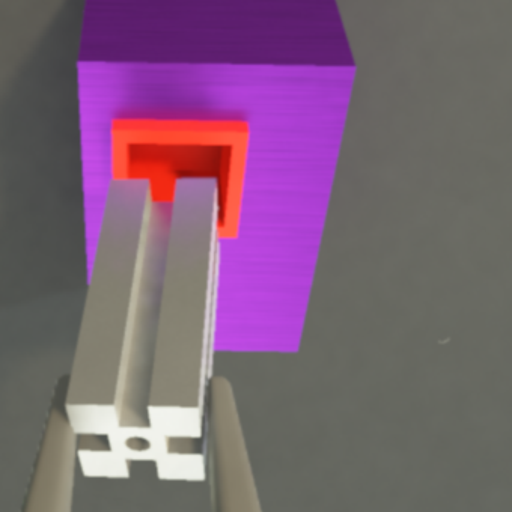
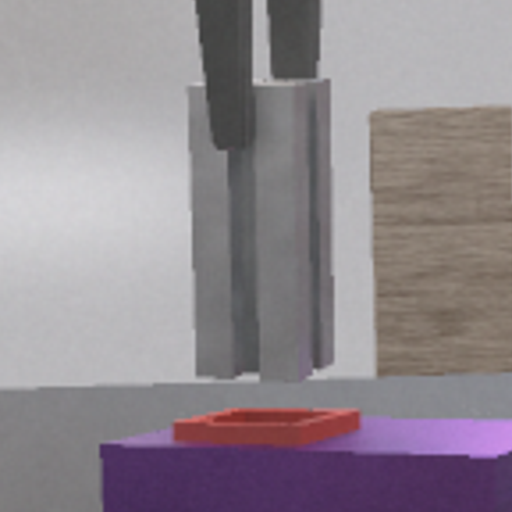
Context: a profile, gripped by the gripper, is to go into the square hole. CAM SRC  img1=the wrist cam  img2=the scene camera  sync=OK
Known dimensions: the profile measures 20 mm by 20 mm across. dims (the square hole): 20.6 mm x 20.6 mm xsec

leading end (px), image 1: [166, 219]
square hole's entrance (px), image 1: [177, 186]
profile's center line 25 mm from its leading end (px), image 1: [154, 313]
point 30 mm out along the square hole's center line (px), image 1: [180, 288]
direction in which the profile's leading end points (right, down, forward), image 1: [0.10, -0.76, 0.64]
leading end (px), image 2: [266, 370]
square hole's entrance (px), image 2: [267, 416]
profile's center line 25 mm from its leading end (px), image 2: [263, 235]
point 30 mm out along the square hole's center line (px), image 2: [262, 255]
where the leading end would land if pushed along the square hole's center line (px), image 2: [267, 417]
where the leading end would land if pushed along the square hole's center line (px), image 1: [166, 191]
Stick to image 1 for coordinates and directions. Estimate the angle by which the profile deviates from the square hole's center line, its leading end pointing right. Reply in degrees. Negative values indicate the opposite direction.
5
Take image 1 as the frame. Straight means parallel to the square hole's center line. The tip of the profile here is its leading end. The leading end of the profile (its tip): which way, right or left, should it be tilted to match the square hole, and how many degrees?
Left, 5°
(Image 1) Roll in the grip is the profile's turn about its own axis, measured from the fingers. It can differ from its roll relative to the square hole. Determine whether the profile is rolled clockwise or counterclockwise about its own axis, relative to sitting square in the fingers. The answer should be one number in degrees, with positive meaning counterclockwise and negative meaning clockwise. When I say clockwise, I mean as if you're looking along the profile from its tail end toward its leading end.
6
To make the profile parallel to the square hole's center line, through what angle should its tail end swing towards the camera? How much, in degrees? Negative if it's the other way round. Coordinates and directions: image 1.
3
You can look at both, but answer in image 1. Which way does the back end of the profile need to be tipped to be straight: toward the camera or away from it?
The back end needs to be tipped toward the camera.
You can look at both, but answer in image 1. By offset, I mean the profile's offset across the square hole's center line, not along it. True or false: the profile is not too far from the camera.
False
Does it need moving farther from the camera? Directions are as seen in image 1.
No.
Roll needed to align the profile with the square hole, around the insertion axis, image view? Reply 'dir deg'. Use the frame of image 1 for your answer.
cw 6
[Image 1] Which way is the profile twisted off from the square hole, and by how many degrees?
Counterclockwise, 6°
